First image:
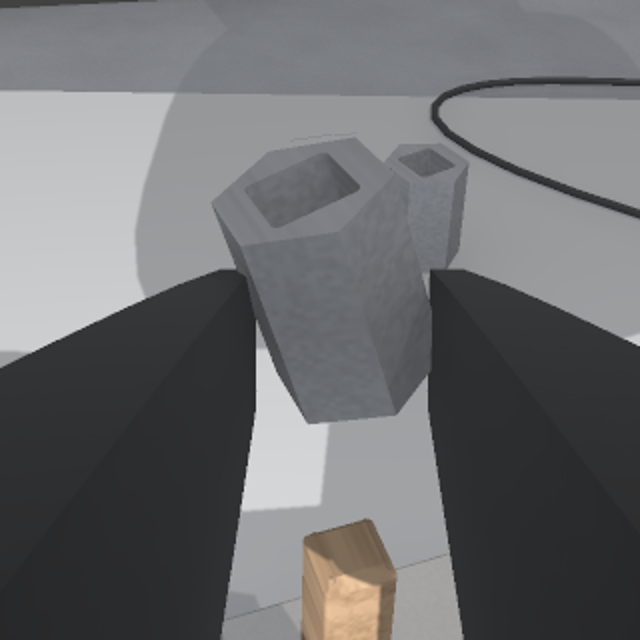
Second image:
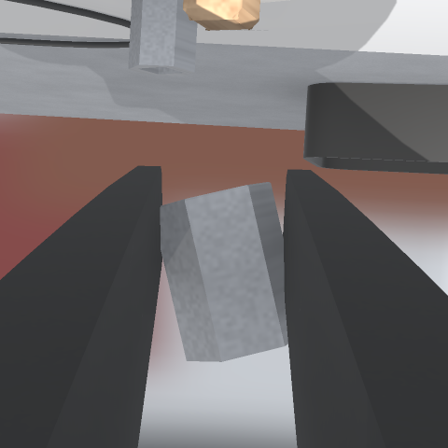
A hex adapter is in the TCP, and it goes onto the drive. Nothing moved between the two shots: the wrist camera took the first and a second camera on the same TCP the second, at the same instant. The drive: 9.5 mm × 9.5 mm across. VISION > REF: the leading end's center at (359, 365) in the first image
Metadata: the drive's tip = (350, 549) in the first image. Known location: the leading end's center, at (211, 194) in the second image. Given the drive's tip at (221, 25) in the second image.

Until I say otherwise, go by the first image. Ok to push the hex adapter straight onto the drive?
No. Tilt the hex adapter's back end 16.2° right, pivoting on its leading end. Turn it 4.0° clockwise, as seen from its back end. Shift the hex adapter 4.7 mm closer to the camera. Then slide it straight on.

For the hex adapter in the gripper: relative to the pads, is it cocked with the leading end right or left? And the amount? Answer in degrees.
Right, 14.3°
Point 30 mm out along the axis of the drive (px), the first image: (360, 367)
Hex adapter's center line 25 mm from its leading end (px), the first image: (301, 190)
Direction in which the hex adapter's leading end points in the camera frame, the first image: [0.25, 0.83, 0.51]
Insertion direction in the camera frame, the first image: [-0.03, 0.86, 0.51]
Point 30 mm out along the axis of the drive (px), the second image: (210, 219)
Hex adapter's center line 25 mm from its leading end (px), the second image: (245, 345)
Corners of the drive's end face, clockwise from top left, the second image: (187, 19), (236, 18), (253, 30), (206, 31)
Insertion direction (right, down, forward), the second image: [0.06, -1.00, -0.04]
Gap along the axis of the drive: 26.1 mm
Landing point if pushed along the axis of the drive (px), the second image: (220, 31)
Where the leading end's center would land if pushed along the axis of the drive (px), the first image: (350, 518)

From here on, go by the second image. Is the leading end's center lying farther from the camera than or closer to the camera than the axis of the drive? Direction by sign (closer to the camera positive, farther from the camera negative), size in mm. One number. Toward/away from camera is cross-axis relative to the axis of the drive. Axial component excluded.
-4.7

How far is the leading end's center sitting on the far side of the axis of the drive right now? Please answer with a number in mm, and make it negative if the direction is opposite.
4.7
